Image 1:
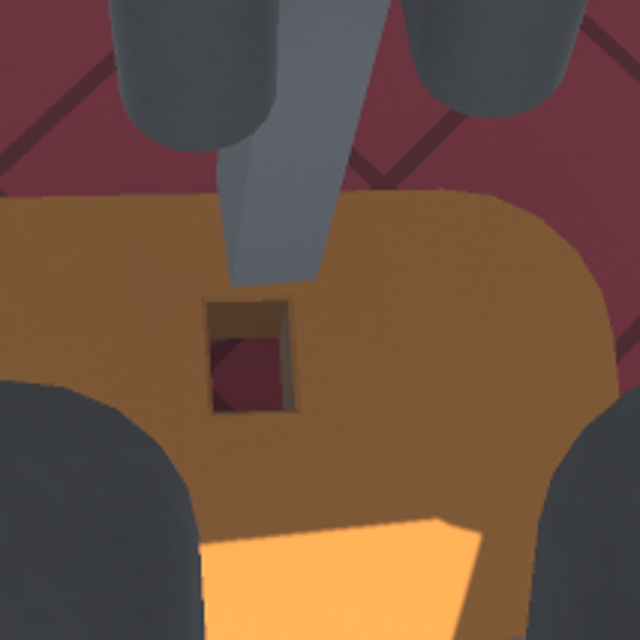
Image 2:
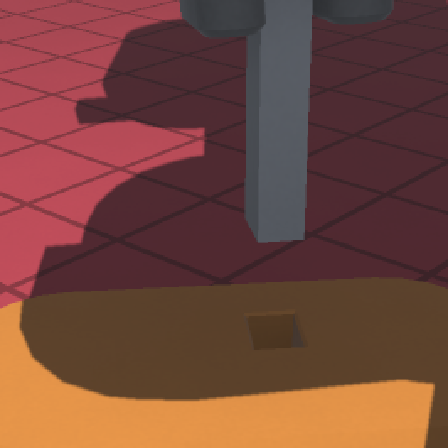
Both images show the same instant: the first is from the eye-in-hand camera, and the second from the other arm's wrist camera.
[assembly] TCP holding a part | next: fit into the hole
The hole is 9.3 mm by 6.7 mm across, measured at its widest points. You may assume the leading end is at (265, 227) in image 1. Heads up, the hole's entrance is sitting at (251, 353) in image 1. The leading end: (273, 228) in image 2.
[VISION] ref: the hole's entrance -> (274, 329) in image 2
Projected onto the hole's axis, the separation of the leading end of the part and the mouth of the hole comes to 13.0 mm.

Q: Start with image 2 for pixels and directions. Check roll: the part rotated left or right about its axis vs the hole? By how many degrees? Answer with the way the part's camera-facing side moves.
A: 4° right
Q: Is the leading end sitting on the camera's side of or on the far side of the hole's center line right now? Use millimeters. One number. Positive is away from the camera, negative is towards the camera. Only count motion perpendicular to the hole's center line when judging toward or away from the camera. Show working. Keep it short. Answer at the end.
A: Image 2: leading end at (273, 228), hole at (274, 329)
Image 1: leading end at (265, 227), hole at (251, 353)
Let g be the gap along the axis, d the offset away from image 2's camera, and s the offset to the right in image 2
s ≈ -0.5 mm
In image 2 it looks 13.3 mm out along the axis: 0.87 g + 0.5 d = 13.3
In image 1 it looks 8.8 mm out along the axis: 0.39 g + 0.92 d + 0.1 s = 8.8
Solving: g = 12.9 mm, d = 4.2 mm
Answer: 4.2
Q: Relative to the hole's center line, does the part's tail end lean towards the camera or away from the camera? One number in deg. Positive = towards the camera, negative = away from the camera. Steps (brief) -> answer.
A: Leading end at (273, 228)
20 mm back along its center line: (277, 78)
If it were straight, that would be at (277, 80)
The difference has a component of 1.8 px away from the camera
At about 2.32 px/mm, that's 1.8 / 2.32 = 0.8 mm
Its tail end leans asin(0.8 / 20) = 2° that way, so its leading end points towards the camera
Answer: -2
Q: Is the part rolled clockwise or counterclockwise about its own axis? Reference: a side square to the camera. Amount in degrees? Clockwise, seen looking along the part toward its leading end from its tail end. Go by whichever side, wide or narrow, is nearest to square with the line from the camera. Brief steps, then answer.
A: Across its leading end, its midline runs from (251, 230) to (296, 227)
Square to the camera, that would run from (250, 228) to (297, 229)
So it's rolled about 13° counterclockwise
Answer: 13° counterclockwise
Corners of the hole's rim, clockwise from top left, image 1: (206, 300), (288, 298), (295, 407), (213, 410)
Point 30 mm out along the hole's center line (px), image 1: (293, 153)
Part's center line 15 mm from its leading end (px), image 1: (288, 98)
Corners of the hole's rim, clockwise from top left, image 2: (246, 314), (293, 311), (304, 345), (254, 348)
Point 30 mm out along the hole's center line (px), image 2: (280, 114)
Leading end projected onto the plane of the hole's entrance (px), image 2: (271, 314)
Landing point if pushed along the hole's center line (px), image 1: (250, 305)
